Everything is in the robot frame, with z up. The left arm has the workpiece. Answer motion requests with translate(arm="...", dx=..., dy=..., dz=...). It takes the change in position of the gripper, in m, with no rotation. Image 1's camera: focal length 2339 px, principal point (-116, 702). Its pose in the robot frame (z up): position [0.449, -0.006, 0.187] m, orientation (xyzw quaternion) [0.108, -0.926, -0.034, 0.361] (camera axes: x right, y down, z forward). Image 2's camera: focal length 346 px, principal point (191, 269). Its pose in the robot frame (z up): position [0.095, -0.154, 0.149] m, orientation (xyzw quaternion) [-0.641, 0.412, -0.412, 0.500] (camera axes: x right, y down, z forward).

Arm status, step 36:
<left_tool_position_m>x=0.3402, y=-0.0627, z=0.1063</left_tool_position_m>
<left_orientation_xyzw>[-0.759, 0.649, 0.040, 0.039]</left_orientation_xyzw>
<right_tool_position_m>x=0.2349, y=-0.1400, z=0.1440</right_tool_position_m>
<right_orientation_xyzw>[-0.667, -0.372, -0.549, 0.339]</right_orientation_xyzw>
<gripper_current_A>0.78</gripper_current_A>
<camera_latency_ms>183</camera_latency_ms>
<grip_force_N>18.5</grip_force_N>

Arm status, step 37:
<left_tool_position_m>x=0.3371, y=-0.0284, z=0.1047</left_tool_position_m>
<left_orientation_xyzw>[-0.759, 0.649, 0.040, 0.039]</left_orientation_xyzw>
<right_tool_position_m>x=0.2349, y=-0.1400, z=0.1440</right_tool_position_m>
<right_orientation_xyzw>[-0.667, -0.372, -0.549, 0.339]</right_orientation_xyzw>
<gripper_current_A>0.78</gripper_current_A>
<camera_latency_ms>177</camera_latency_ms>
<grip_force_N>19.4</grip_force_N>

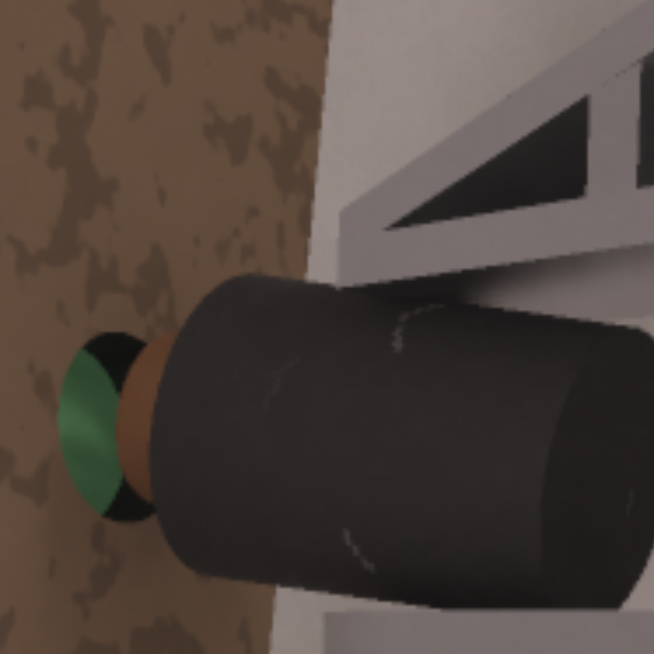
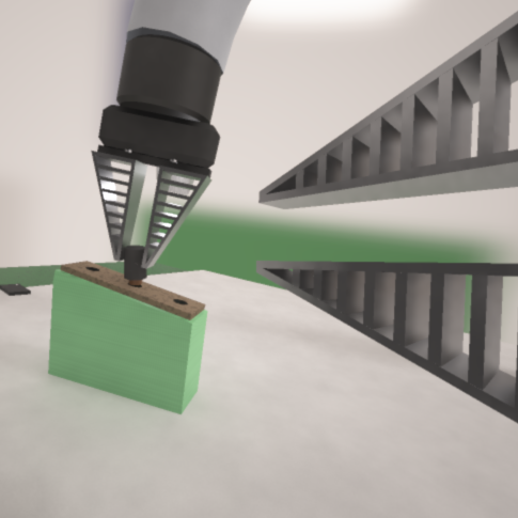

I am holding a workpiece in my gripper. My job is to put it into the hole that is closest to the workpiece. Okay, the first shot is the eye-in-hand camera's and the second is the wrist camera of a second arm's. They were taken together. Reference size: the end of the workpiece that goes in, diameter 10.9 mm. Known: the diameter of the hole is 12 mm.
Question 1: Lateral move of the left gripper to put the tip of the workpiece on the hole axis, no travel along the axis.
translate(arm="left", dx=0.0015, dy=0.0009, dz=0.0001)
